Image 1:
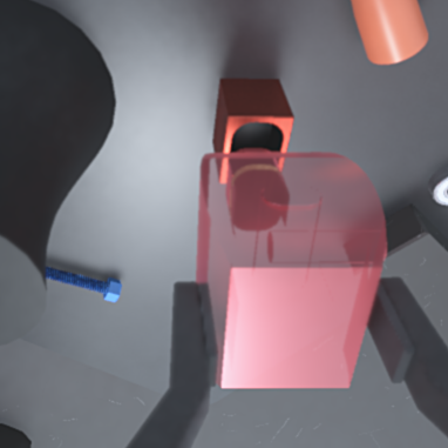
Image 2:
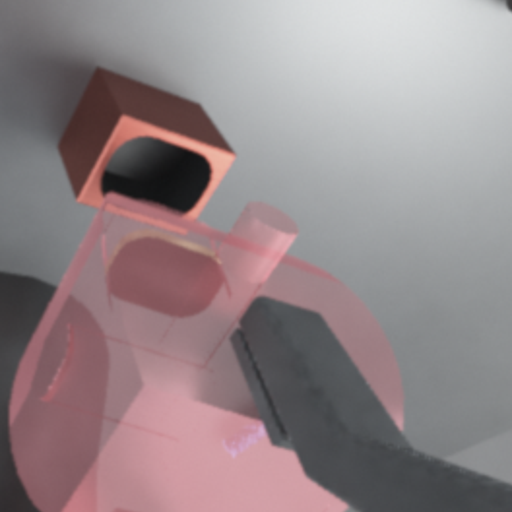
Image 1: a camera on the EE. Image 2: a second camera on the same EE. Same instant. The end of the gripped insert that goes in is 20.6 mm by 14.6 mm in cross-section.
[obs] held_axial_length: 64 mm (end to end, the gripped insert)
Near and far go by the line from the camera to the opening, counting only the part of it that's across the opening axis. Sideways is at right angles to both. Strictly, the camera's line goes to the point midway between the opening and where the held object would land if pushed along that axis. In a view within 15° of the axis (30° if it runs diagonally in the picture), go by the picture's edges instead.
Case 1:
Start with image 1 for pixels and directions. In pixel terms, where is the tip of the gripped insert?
(250, 177)
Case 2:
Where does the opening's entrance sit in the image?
(255, 152)
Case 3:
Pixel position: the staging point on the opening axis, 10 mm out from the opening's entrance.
(260, 170)
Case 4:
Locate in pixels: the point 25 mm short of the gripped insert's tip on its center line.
(263, 224)
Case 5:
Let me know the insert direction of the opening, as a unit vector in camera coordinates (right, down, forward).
[-0.01, -0.66, 0.75]
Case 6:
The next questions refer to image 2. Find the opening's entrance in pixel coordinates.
(156, 179)
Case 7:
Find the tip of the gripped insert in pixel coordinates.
(155, 238)
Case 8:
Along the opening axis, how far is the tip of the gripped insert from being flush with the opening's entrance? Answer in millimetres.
17 mm
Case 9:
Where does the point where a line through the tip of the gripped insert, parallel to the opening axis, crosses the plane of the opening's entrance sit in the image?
(134, 194)
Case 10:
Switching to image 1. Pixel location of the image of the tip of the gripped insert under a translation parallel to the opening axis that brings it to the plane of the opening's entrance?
(242, 145)
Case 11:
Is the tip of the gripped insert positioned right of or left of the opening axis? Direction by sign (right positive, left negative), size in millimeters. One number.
-3
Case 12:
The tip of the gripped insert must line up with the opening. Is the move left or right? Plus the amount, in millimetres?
3 mm right
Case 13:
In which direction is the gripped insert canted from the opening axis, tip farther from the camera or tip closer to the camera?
Farther
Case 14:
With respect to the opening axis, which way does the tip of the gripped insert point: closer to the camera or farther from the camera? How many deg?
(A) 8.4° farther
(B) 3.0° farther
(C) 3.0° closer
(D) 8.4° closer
A
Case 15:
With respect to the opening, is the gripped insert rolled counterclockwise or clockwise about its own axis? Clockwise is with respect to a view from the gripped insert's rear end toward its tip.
Counterclockwise
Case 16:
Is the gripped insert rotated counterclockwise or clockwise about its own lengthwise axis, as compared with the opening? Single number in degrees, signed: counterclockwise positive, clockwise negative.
2.2
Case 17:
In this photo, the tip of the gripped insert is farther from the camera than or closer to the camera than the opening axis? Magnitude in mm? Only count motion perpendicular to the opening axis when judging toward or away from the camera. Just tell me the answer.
4 mm closer
